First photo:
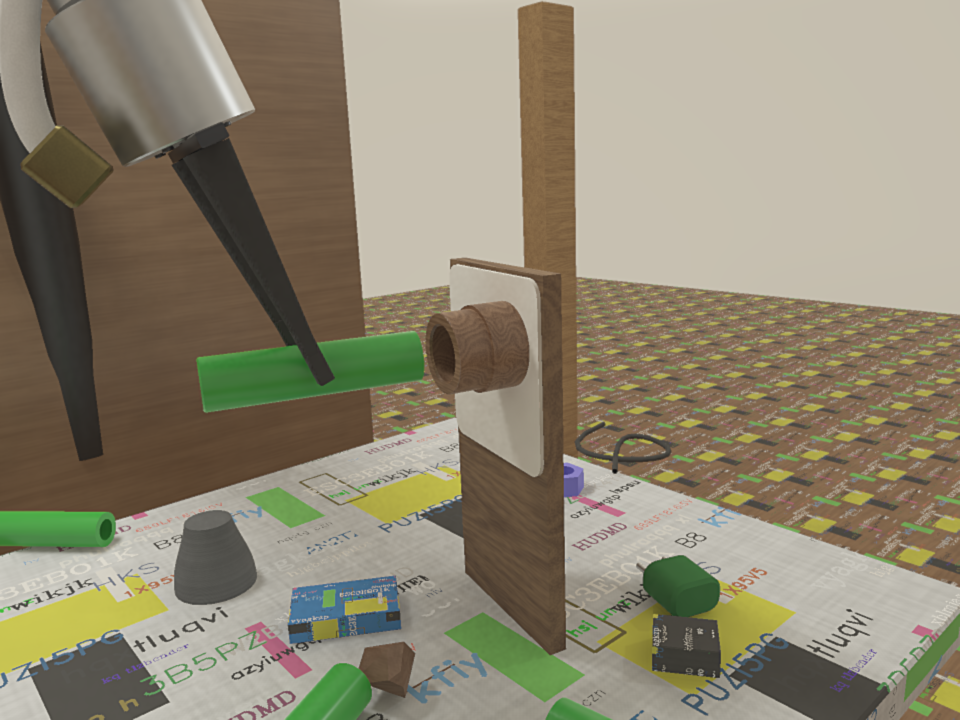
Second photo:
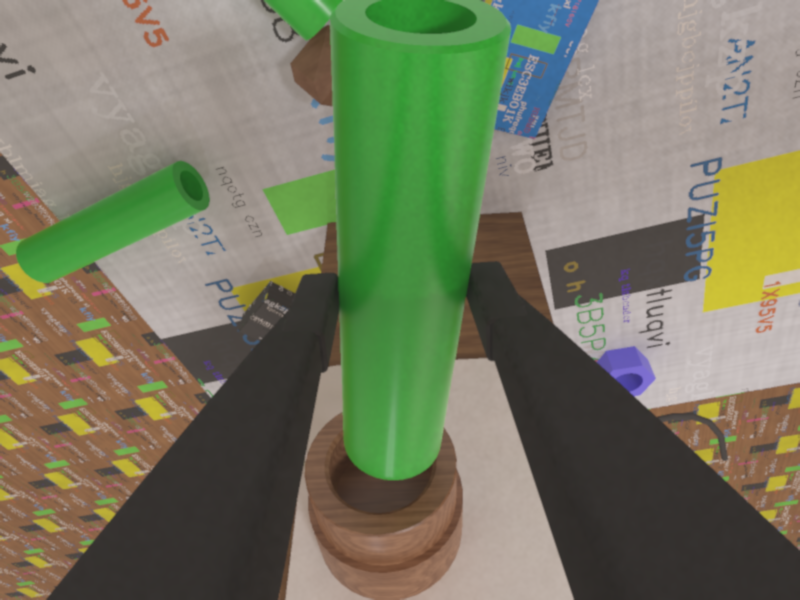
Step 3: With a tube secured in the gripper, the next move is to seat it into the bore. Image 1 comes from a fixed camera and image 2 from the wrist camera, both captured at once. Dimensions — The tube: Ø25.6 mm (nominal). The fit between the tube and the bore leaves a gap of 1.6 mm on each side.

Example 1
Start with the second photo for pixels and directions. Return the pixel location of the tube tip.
(392, 435)
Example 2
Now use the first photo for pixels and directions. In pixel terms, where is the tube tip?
(416, 355)
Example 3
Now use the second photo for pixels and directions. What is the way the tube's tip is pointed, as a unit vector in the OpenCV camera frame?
[-0.05, 0.73, 0.68]
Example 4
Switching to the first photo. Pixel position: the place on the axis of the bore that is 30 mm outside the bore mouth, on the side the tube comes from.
(386, 362)
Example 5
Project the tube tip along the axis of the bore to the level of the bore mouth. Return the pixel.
(438, 352)
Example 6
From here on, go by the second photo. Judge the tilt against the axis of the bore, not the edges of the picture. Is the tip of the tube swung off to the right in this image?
No.
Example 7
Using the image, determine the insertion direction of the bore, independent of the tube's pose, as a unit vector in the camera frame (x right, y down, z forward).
[0.06, 0.72, 0.69]
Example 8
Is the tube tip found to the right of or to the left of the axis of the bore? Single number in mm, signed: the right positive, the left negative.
+4.1
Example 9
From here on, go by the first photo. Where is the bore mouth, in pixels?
(441, 354)
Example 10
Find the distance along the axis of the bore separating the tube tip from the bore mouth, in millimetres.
12.2
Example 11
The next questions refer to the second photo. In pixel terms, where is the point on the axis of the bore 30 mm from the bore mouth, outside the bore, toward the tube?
(370, 394)
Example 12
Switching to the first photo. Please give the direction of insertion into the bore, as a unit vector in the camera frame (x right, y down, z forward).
[0.88, -0.15, 0.45]
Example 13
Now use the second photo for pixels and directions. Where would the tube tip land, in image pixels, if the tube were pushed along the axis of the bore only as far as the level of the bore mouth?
(395, 460)
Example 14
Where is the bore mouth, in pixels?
(380, 461)
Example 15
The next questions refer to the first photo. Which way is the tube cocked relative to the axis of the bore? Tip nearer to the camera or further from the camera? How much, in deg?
5.9 degrees nearer
